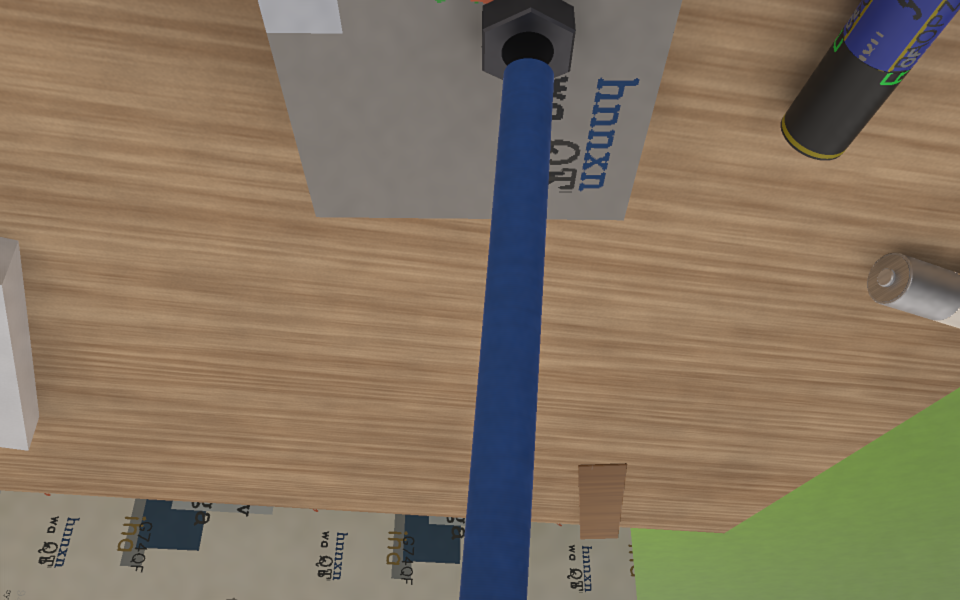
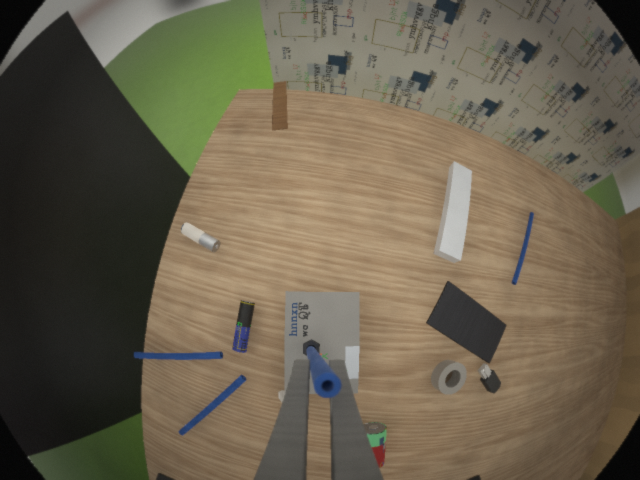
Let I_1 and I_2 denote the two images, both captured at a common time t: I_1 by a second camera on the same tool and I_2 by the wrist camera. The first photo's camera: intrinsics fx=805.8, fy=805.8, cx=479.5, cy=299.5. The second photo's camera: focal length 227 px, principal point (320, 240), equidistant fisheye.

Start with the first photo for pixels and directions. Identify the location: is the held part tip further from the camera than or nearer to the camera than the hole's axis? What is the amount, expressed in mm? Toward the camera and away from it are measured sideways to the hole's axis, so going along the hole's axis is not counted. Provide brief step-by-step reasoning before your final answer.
Tip at (528, 75), hole at (527, 52)
Gap along the axis ≈ 5.2 mm
Pushed straight in, it lands at (527, 52)
Its miss has a component of 0.5 px nearer to the camera
Scale that way ≈ 5.07 px/mm
Offset = 0.5 / 5.07 = 0.1 mm
=> nearer, 0.1 mm
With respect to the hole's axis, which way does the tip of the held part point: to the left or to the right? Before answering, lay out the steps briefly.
Tip at (528, 75)
50 mm back along its center line: (507, 391)
If it were straight, that would be at (539, 374)
The difference has a component of 34.0 px to the left
At about 8.22 px/mm, that's 34.0 / 8.22 = 4.1 mm
Its tail end leans asin(4.1 / 50) = 5° that way, so its tip points to the right
=> right
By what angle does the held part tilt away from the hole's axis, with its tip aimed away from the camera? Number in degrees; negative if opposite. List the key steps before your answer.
Tip at (528, 75)
50 mm back along its center line: (507, 391)
If it were straight, that would be at (539, 374)
The difference has a component of 20.0 px further from the camera
At about 3.57 px/mm, that's 20.0 / 3.57 = 5.6 mm
Its tail end leans asin(5.6 / 50) = 6° that way, so its tip points nearer to the camera
=> -6
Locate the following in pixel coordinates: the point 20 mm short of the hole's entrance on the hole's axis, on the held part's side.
(531, 150)
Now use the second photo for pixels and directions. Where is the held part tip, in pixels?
(310, 350)
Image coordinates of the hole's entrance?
(311, 349)
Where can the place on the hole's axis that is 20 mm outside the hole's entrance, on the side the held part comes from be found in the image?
(310, 354)
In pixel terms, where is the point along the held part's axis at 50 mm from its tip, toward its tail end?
(313, 357)
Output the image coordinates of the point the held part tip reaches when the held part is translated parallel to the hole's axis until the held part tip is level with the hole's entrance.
(311, 349)
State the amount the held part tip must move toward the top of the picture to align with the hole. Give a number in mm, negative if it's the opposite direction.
0.1
